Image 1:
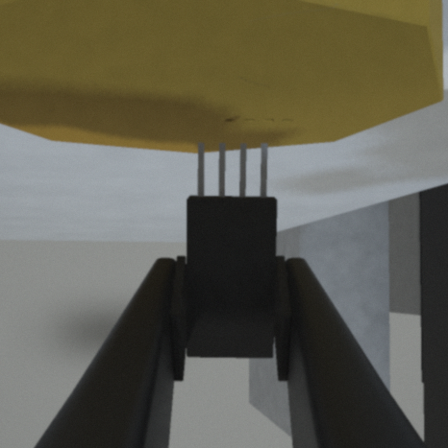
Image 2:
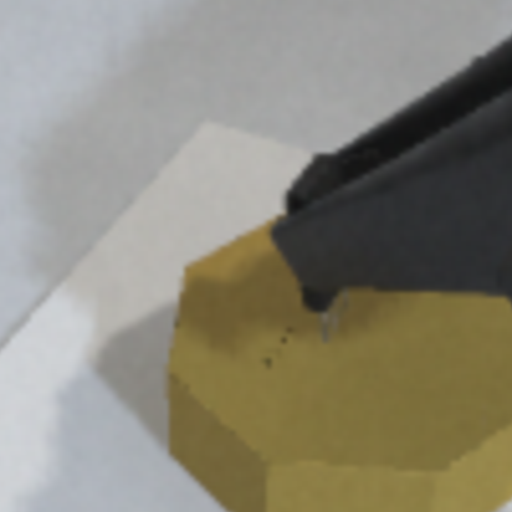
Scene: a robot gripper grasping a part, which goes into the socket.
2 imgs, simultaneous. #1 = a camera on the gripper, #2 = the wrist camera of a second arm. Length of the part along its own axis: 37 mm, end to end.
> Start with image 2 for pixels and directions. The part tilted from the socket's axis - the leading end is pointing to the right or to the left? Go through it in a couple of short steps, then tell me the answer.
Leading end at (336, 324)
30 mm back along its center line: (315, 203)
If it were straight, that would be at (345, 211)
The difference has a component of 30.0 px to the left
At about 5.29 px/mm, that's 30.0 / 5.29 = 5.7 mm
Its tail end leans asin(5.7 / 30) = 11° that way, so its leading end points to the right
Answer: right
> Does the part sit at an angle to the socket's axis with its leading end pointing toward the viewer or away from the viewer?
toward
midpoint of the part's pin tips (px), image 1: (232, 143)
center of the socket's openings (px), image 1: (258, 120)
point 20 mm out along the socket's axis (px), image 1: (259, 229)
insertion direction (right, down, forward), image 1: [0.00, -1.00, 0.04]
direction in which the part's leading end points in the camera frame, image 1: [0.01, -0.98, -0.18]
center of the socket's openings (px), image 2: (279, 345)
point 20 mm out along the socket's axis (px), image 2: (281, 274)
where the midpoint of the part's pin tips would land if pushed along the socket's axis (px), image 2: (335, 347)
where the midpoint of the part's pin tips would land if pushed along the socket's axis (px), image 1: (232, 104)
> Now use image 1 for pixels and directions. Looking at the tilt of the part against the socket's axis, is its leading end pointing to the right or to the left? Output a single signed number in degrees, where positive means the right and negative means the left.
1
